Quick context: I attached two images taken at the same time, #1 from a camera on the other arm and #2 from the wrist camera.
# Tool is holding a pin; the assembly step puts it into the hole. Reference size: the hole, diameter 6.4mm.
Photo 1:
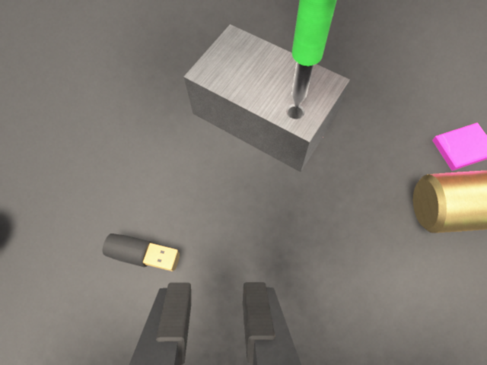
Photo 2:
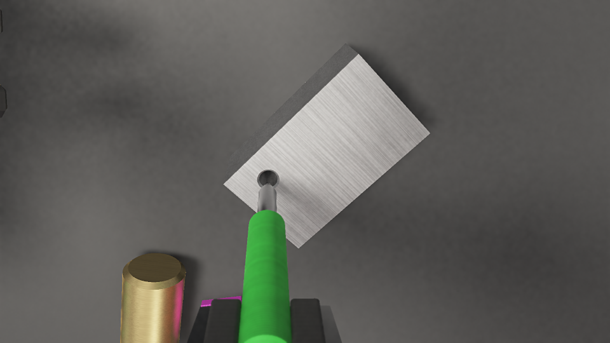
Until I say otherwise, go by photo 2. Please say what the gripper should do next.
It's lined up and straight, so push it straight in.
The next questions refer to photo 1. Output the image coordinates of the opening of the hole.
[295, 111]
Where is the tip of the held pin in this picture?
[296, 107]
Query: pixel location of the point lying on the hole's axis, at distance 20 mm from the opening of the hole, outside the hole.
[301, 79]
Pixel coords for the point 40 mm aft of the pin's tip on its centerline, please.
[312, 29]
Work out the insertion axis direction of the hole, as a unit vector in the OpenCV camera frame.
[0.01, 0.40, 0.91]
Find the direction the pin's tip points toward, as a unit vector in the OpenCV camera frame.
[0.00, 0.41, 0.91]
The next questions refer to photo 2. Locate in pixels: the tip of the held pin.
[267, 183]
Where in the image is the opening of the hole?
[268, 179]
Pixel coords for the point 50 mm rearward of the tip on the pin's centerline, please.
[266, 267]
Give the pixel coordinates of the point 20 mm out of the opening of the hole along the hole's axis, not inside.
[267, 205]
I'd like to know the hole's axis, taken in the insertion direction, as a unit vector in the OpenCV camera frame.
[-0.07, -0.38, 0.92]
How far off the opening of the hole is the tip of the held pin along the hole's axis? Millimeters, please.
3.0 mm
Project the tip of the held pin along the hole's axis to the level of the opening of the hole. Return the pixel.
[267, 179]
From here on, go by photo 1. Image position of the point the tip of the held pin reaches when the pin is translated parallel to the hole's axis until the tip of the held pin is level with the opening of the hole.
[295, 112]
